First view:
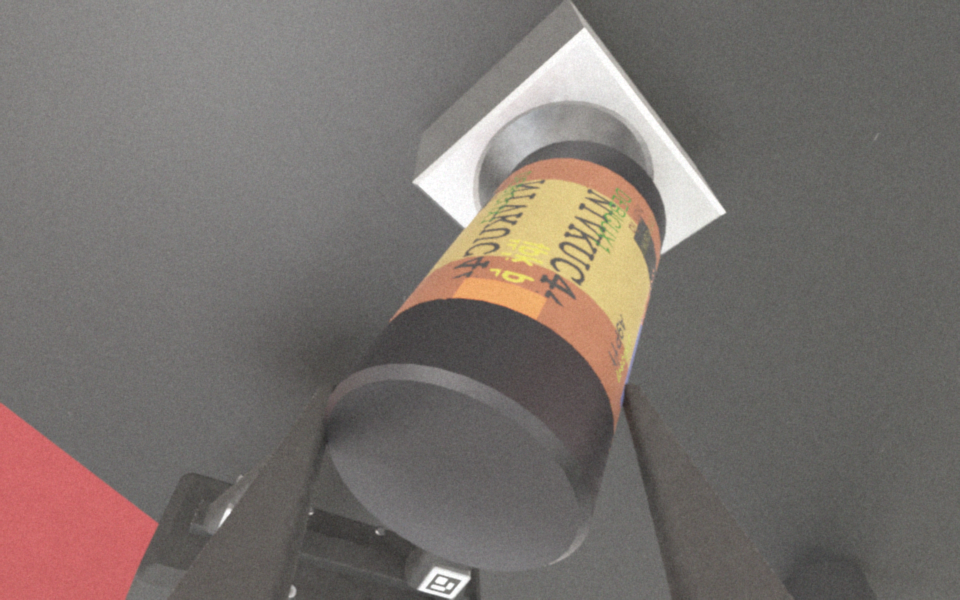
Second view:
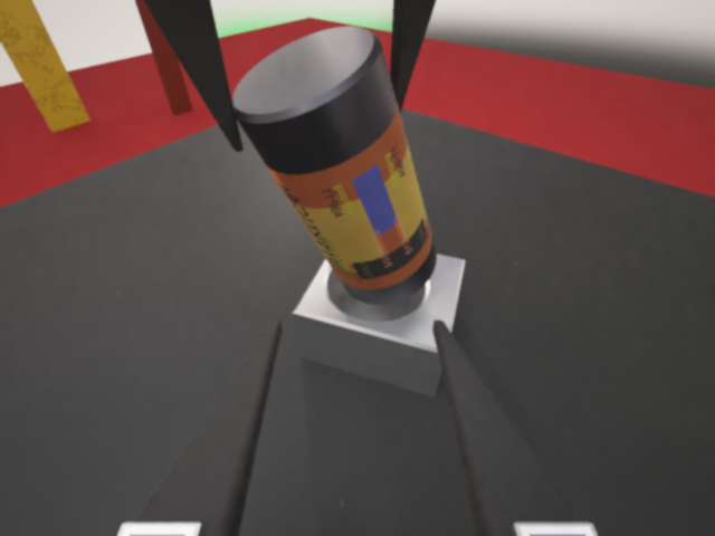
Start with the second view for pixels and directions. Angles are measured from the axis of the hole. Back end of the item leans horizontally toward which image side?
Left
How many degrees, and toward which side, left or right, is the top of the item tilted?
18 degrees, left
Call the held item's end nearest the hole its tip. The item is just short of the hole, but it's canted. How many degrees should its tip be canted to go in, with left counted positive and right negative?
+18°
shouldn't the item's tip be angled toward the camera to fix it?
yes
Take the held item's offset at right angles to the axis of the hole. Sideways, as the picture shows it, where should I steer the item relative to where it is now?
Further left
